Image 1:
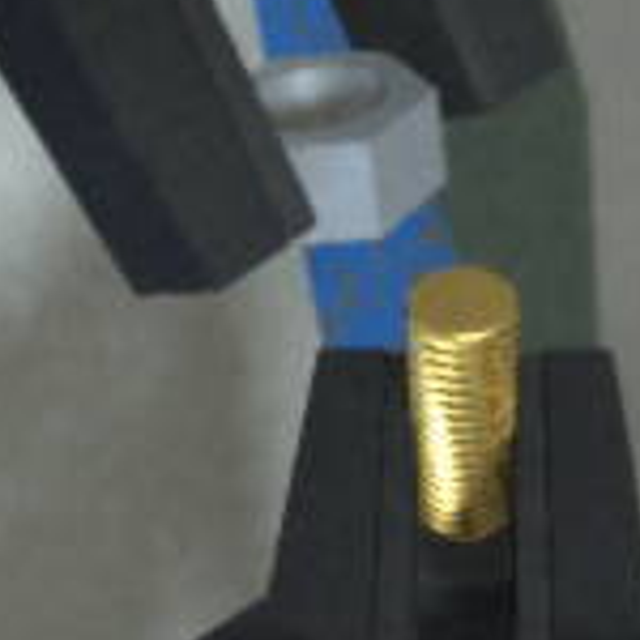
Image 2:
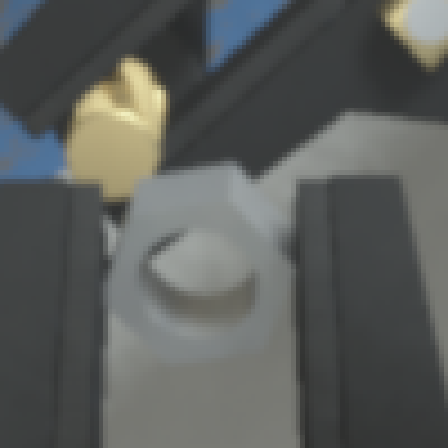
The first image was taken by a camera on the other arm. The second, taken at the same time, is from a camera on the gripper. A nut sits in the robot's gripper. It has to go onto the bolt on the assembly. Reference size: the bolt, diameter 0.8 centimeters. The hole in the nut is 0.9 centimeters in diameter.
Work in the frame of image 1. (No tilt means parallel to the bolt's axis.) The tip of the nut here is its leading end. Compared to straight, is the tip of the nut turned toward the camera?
Yes

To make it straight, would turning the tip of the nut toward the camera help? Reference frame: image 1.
No

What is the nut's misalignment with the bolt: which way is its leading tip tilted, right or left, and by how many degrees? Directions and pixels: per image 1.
Right, 4.2 degrees

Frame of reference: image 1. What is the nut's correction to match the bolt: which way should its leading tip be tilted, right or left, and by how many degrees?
Left, 4.2 degrees

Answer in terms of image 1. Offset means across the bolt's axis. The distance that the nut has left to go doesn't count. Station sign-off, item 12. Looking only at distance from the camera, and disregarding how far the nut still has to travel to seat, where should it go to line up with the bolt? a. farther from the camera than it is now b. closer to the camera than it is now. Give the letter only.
a

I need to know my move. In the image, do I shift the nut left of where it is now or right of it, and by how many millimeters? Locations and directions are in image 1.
Right of it, 8.3 mm

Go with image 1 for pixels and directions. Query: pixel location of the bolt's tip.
[461, 300]

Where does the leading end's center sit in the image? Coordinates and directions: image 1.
[330, 193]

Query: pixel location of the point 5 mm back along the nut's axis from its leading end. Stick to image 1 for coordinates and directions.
[320, 123]

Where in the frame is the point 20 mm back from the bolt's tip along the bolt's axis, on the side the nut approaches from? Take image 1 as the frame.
[458, 58]

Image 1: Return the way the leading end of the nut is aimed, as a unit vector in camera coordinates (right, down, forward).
[0.08, 0.82, 0.57]

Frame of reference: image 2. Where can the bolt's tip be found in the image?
[110, 155]

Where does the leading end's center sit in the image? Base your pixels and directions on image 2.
[203, 243]

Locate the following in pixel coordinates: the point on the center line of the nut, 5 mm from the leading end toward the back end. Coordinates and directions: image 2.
[198, 273]

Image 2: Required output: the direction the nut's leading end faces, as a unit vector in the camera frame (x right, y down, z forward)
[0.04, -0.42, 0.91]

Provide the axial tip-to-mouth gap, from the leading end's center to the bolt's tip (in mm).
11.9 mm

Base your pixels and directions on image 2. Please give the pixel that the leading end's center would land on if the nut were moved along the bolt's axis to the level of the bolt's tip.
[204, 201]

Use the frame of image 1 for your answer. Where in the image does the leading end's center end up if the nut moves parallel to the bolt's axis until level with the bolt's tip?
[341, 331]
